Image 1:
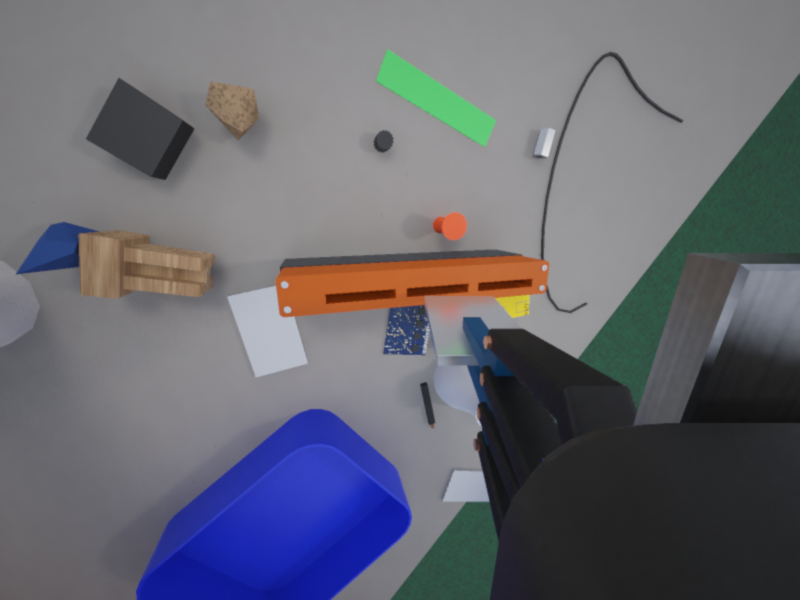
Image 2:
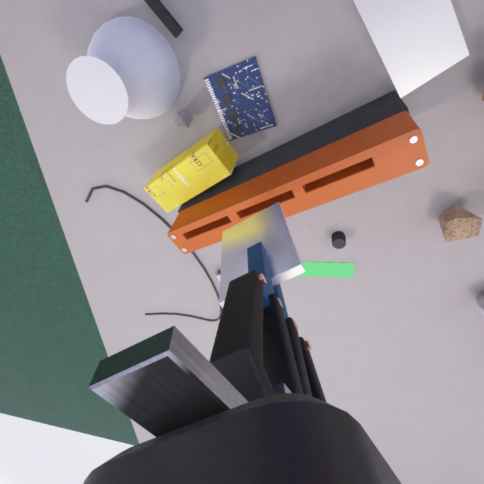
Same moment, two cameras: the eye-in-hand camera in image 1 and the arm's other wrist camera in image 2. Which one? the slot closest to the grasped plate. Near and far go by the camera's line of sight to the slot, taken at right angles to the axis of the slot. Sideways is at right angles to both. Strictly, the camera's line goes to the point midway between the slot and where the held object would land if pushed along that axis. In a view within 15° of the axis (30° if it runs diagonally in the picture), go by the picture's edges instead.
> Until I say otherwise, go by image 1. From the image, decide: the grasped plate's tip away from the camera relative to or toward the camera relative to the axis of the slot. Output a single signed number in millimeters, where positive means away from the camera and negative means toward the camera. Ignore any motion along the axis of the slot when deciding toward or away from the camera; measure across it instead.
7.4
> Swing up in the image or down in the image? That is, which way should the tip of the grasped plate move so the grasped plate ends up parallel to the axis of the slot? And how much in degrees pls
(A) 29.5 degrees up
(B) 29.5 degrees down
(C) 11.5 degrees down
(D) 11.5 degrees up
C
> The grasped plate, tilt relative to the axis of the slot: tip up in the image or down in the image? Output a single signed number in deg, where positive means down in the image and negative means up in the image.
-11.5
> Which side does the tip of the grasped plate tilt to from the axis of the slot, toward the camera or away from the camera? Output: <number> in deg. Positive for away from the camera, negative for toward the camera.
11.2
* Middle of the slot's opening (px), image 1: (438, 290)
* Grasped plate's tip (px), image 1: (458, 299)
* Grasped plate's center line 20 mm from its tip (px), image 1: (463, 309)
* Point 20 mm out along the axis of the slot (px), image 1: (449, 297)
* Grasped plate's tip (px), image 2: (251, 219)
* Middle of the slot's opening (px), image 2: (264, 205)
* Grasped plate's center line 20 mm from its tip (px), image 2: (253, 232)
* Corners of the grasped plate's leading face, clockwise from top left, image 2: (222, 231), (278, 201), (281, 207), (226, 237)
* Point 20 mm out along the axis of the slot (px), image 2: (261, 220)
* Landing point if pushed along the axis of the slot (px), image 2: (255, 206)
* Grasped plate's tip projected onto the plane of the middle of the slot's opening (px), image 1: (447, 292)
